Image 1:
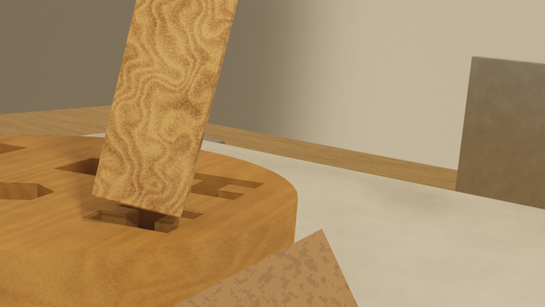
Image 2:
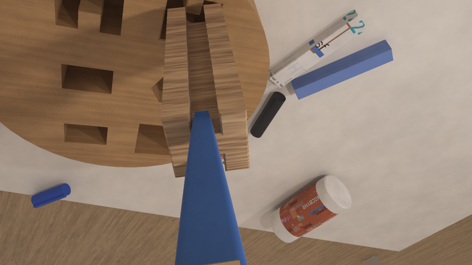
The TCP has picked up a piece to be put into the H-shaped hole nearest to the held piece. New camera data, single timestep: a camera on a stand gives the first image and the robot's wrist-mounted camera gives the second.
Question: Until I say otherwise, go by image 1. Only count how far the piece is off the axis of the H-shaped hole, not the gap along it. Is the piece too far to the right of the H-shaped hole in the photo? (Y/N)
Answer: N

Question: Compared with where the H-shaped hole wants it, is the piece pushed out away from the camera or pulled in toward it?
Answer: Pulled in

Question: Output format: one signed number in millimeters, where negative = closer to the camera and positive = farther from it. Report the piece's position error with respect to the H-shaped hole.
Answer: -4

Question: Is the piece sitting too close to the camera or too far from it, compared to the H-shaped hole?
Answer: Too close

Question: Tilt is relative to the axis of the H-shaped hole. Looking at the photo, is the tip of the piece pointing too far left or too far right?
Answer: It's pointing too far left.

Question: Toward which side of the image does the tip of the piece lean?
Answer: Left

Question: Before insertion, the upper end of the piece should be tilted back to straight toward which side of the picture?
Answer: Left
